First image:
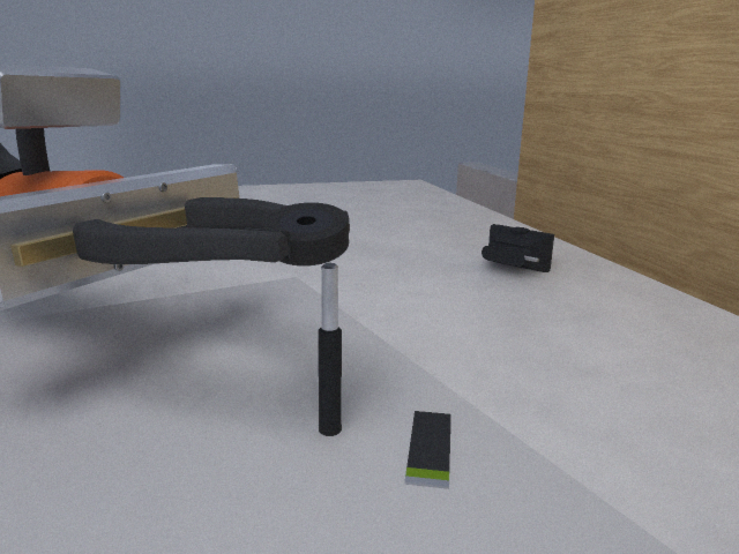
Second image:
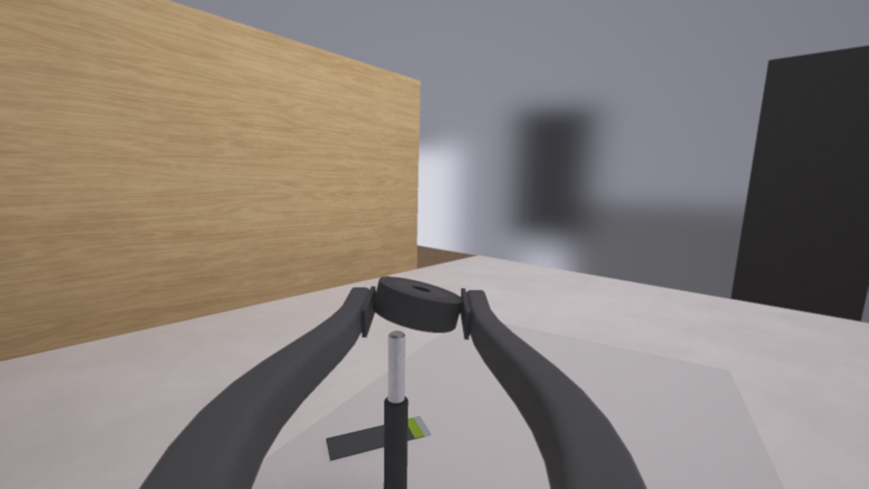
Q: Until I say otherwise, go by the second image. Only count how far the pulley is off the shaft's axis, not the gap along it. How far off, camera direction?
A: 6.3 mm too close to the camera.

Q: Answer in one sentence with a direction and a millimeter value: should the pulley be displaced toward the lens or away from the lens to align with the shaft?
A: It should be displaced 6.3 mm away from the lens.

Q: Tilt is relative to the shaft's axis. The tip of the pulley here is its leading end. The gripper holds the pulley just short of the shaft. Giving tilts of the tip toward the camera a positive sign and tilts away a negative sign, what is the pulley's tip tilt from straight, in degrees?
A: +5°

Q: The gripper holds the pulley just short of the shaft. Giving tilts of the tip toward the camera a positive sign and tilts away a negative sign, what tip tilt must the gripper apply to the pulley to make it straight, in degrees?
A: -5°

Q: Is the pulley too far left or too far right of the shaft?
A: right

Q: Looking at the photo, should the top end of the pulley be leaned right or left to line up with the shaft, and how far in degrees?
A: Left, 14°
